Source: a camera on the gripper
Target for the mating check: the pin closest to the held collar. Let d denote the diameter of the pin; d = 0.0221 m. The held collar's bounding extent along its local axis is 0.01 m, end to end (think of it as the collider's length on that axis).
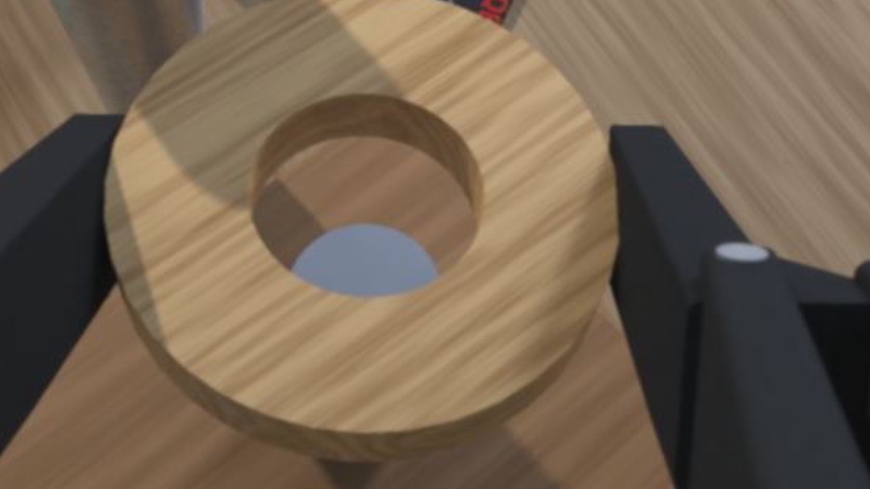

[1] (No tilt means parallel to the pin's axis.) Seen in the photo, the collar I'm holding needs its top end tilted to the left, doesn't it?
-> Yes
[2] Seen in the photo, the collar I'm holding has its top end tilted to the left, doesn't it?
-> No
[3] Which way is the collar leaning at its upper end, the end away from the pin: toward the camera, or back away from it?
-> Back away from it
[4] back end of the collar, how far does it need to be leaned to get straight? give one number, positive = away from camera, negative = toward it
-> -3°
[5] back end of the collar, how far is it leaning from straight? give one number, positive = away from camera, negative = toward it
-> +3°
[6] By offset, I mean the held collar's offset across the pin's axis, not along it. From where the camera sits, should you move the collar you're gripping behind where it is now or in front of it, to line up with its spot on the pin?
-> Behind
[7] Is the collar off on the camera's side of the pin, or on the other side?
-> the camera's side
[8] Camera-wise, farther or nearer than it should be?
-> Nearer
